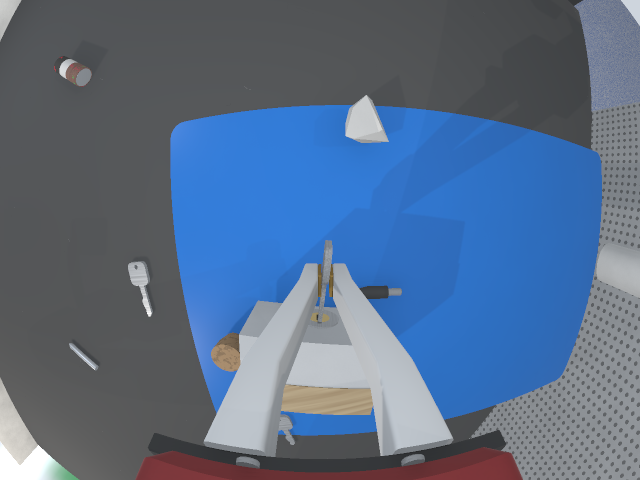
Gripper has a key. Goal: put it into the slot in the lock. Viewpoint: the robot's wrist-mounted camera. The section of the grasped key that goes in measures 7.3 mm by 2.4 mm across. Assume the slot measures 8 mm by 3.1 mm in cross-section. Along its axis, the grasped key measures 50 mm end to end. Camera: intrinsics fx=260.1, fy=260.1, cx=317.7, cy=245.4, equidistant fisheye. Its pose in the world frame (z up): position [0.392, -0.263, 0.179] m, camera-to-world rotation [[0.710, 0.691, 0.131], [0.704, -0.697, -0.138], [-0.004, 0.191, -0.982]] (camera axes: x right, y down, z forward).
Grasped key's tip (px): (319, 322)
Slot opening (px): (318, 317)
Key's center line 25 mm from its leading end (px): (323, 286)
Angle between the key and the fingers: 94°
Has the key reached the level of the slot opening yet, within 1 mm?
Yes
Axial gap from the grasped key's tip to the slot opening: 0 mm
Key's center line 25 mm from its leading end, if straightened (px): (323, 283)
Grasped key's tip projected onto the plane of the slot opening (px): (319, 322)
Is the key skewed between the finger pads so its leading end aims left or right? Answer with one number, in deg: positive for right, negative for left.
-6
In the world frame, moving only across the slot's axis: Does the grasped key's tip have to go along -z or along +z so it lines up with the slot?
-z
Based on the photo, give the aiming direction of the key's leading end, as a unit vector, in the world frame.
[0.62, -0.77, -0.12]
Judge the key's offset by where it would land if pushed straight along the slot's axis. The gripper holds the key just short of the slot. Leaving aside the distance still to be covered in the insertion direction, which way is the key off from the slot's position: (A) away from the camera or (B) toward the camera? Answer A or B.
B
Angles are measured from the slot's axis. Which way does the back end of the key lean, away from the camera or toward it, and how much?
Toward the camera, 7 degrees.
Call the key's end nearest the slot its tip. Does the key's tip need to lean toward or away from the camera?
It needs to lean toward the camera.
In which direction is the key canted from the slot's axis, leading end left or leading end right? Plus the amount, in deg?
Left, 1°
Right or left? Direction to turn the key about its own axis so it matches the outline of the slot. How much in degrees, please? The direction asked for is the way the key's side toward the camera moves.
Unclear from this view: somewhere between 33° left and 6° right. I'd look again from closer, or from another side.
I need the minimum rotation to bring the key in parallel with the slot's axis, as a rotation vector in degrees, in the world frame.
[-5, -5, 1]
